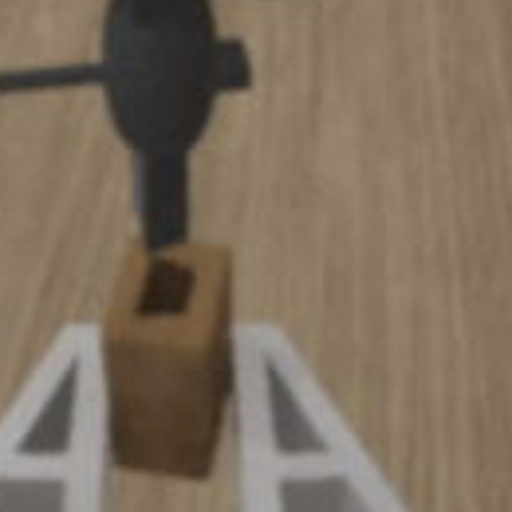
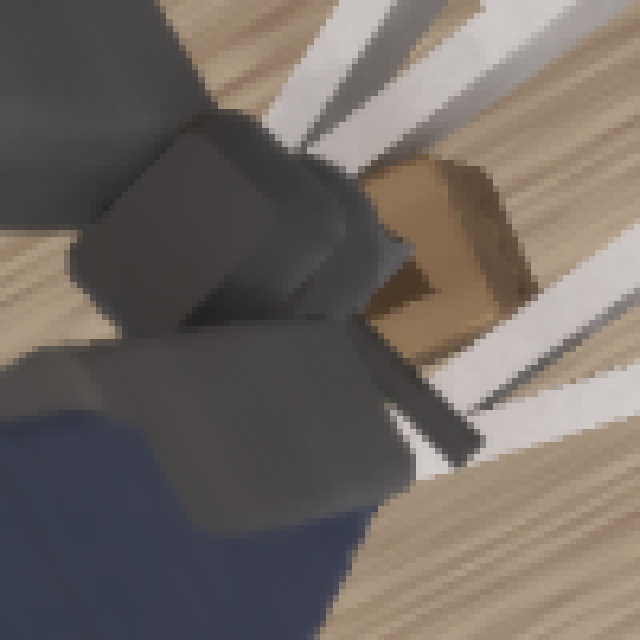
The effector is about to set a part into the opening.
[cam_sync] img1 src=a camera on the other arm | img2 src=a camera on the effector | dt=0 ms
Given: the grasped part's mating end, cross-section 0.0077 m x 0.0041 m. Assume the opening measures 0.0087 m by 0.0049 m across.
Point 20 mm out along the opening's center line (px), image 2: [280, 282]
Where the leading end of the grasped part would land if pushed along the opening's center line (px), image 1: [163, 300]
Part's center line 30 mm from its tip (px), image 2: [223, 246]
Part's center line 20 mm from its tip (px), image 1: [159, 56]
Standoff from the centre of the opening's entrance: 11 mm
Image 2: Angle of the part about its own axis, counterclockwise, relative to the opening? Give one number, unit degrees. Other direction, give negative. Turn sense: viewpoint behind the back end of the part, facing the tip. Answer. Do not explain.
22
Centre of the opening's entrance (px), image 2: [352, 282]
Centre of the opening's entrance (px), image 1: [167, 287]
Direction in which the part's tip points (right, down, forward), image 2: [0.18, 0.07, 0.98]
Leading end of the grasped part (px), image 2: [344, 271]
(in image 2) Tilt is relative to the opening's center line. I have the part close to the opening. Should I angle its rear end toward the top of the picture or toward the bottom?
Bottom
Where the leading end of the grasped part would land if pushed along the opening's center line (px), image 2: [378, 271]
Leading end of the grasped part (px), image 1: [160, 224]
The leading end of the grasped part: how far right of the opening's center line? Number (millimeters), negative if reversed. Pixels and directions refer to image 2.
2
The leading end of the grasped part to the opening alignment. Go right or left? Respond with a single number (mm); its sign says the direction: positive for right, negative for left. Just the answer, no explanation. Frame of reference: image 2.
-2
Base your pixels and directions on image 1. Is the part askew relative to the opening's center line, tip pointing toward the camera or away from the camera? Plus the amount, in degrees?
Away, 1°
